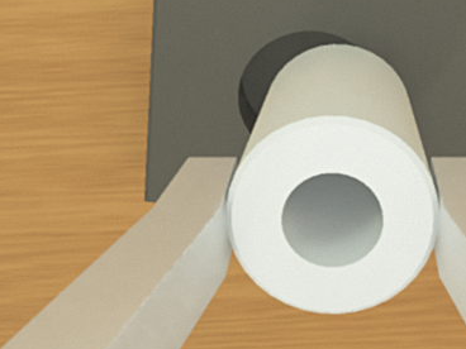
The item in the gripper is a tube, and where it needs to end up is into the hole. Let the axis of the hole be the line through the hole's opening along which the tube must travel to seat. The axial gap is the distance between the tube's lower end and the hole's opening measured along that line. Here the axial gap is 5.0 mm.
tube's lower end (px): (337, 116)
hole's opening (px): (310, 99)
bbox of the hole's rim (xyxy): [237, 30, 382, 162]
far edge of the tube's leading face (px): (339, 184)
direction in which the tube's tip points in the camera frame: [0.00, -0.28, 0.96]
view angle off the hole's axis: 25 degrees
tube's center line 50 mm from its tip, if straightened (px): (347, 251)
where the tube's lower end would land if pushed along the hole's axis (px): (336, 106)

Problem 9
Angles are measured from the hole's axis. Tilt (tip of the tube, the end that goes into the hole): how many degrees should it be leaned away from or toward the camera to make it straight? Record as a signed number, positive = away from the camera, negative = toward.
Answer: -11°

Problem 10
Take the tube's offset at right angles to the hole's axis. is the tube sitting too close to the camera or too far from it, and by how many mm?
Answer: too far from the camera, 2.1 mm

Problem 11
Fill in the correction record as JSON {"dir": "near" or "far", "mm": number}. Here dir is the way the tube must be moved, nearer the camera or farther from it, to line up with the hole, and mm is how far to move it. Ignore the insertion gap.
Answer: {"dir": "near", "mm": 2.1}

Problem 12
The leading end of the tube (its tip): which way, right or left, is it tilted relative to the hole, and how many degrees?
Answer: Right, 2°

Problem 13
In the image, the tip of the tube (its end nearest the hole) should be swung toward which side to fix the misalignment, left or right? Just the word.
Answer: left
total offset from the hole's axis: 6.1 mm
